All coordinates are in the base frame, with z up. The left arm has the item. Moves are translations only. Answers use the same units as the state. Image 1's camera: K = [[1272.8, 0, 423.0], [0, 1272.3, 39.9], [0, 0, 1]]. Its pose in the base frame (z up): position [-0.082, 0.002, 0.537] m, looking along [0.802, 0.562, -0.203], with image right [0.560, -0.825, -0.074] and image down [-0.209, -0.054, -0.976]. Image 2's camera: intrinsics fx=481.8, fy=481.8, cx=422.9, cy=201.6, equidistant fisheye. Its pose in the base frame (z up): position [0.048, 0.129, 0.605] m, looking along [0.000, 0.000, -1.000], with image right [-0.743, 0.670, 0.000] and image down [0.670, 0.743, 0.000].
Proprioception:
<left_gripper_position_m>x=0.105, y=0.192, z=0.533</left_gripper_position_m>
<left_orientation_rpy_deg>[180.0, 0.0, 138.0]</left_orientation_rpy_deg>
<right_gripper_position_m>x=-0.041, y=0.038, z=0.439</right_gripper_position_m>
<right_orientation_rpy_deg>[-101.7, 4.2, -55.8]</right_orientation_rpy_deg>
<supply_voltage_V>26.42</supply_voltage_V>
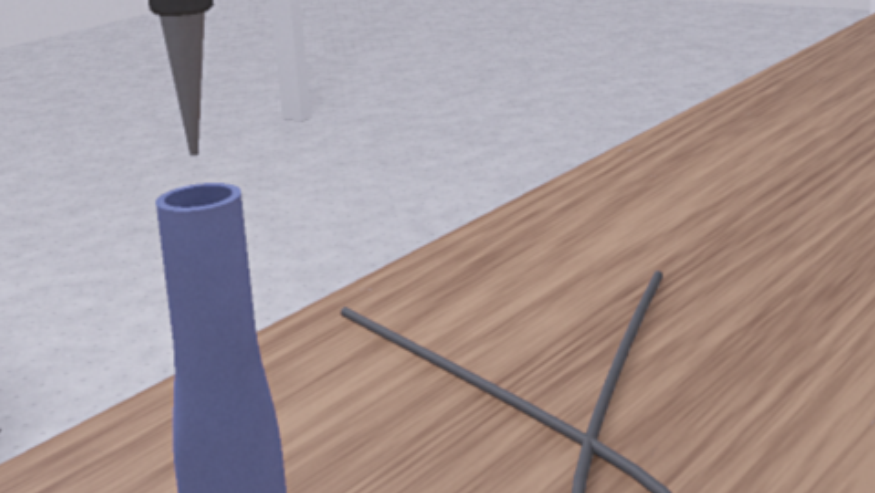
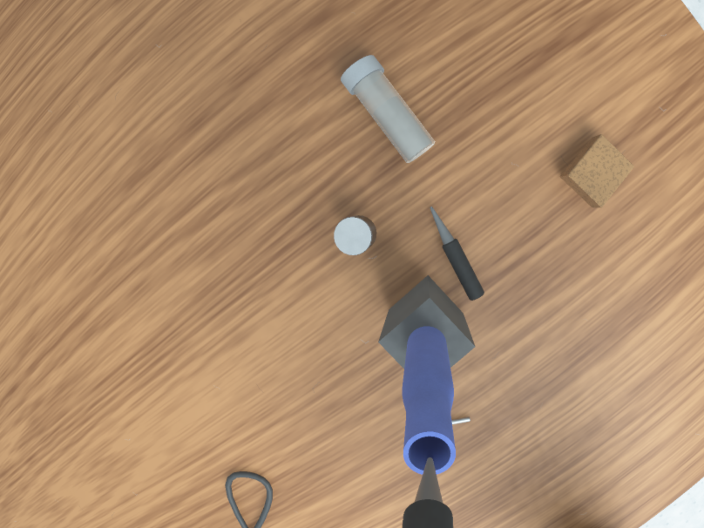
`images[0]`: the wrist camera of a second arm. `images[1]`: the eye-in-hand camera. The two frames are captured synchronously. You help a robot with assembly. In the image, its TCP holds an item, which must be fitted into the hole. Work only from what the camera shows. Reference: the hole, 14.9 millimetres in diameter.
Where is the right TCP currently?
x=-0.041, y=0.038, z=0.439
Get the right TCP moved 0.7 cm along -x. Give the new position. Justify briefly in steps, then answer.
Now at x=-0.041, y=0.038, z=0.439
Move by x=-0.007, y=0.000, z=0.000
x: -0.041 - 0.007 = -0.048
y: 0.038 + 0.000 = 0.038
z: 0.439 + 0.000 = 0.439
Final answer: x=-0.048, y=0.038, z=0.439
